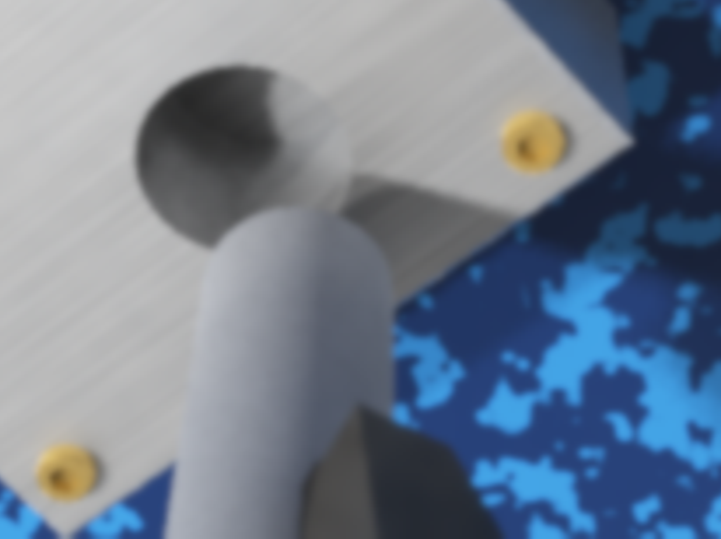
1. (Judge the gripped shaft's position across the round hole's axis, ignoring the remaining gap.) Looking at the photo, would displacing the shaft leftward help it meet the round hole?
Yes
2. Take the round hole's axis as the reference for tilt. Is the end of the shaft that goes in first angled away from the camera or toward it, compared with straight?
away
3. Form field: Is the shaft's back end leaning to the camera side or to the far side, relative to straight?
The back end leans 4° to the camera side.
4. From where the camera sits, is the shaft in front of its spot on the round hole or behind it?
behind
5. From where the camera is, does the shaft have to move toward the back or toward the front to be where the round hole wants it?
front
